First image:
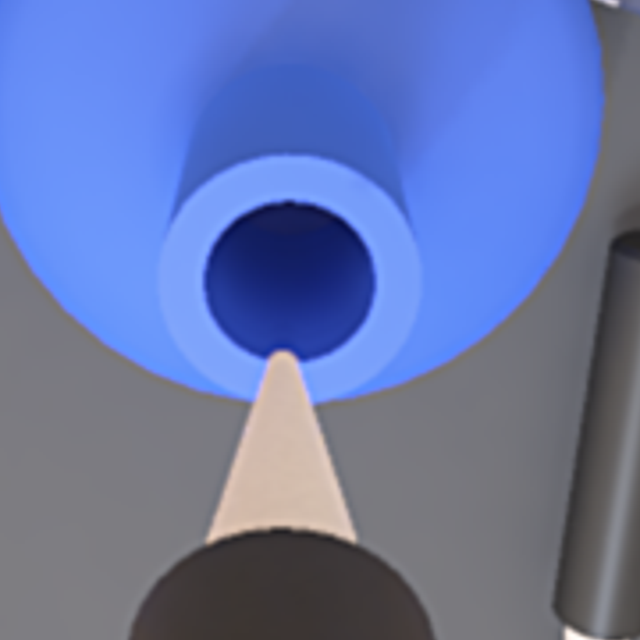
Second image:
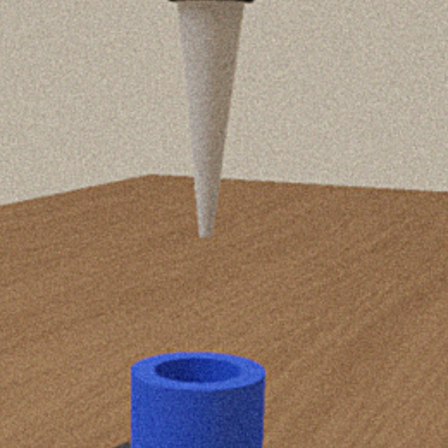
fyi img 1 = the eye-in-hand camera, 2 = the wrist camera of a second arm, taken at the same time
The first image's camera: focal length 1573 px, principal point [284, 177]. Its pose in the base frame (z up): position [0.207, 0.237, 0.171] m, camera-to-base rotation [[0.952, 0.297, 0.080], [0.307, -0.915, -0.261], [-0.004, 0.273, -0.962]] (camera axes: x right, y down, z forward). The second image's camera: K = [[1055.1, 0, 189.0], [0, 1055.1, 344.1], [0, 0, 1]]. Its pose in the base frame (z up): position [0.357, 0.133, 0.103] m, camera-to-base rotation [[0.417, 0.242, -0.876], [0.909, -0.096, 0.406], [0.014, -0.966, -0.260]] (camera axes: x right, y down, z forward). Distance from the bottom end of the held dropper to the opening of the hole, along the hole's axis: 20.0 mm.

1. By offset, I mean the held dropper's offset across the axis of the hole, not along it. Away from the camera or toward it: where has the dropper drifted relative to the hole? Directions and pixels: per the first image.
Toward it
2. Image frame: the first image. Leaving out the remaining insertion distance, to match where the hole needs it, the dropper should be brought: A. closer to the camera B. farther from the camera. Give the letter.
B
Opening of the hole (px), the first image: [289, 283]
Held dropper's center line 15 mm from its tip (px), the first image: [282, 472]
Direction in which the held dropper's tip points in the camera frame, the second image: [-0.02, 0.96, 0.26]
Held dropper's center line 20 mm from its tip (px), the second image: [208, 95]
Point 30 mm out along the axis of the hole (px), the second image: [201, 167]
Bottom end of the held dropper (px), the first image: [282, 365]
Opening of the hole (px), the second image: [198, 369]
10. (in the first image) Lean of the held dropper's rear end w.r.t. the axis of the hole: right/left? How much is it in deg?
0.2° right
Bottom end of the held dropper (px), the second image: [206, 236]
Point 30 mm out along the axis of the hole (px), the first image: [289, 457]
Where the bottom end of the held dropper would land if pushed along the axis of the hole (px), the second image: [203, 367]
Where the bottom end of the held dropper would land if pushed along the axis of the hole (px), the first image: [284, 263]
